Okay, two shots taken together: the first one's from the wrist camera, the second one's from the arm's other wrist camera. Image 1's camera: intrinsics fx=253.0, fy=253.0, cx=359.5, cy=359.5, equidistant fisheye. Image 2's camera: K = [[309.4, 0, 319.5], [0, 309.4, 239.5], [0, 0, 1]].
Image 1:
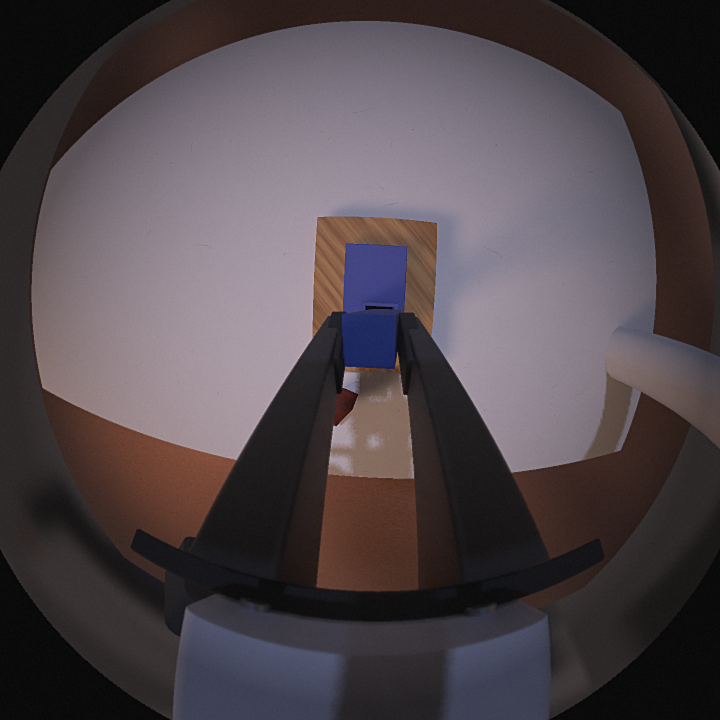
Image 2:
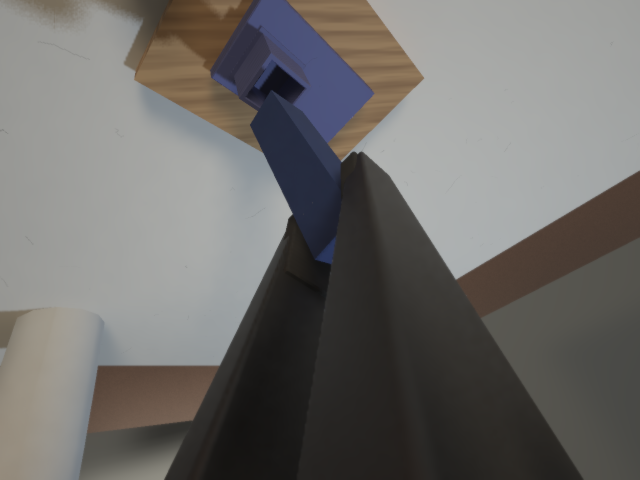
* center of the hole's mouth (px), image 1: x=379, y=320
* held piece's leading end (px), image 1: x=387, y=322
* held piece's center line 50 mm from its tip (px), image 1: x=379, y=330
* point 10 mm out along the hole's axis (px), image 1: x=379, y=321
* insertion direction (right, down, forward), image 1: [0.04, -0.23, 0.97]
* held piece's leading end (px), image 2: x=276, y=118
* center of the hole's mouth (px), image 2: x=276, y=93
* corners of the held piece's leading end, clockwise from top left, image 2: x=271, y=89, x=302, y=111, x=281, y=142, x=249, y=125
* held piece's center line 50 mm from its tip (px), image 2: x=313, y=176
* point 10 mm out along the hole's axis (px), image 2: x=280, y=103
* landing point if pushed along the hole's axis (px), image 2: x=270, y=100
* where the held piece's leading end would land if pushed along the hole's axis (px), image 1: x=385, y=320
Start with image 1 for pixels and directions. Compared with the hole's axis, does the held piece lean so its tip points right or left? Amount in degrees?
right, 8°
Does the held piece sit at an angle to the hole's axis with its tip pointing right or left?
right
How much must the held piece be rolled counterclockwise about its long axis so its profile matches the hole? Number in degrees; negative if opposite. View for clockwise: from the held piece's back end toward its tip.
-2
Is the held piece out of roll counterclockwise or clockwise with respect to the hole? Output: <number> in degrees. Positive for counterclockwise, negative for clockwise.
2
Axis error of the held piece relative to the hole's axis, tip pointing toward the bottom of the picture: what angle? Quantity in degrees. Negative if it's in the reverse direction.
1
